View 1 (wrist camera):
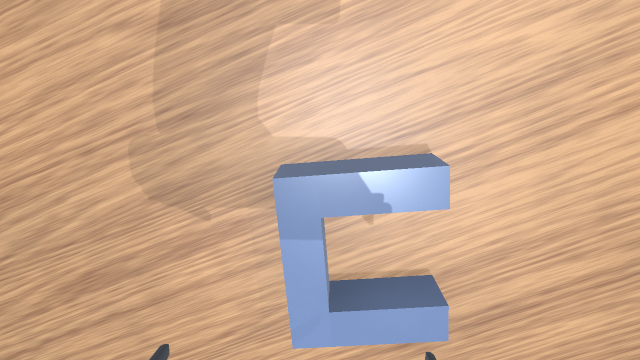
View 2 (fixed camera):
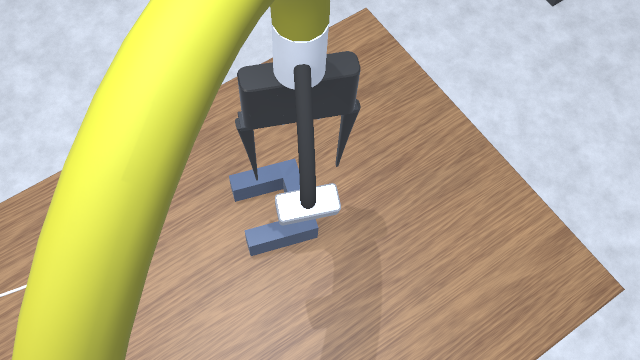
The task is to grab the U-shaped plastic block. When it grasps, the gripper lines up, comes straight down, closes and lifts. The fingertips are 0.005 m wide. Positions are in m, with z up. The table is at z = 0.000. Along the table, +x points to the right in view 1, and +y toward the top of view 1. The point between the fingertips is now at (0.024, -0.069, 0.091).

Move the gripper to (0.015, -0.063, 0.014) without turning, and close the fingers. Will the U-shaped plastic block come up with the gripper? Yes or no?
Yes

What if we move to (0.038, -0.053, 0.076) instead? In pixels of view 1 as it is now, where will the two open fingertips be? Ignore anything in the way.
(219, 285) and (456, 291)

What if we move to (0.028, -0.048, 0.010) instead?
(237, 212) and (398, 215)

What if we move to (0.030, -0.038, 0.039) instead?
(224, 213) and (415, 217)

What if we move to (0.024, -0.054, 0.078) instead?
(179, 290) and (419, 296)

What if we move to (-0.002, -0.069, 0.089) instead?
(101, 342) and (349, 350)
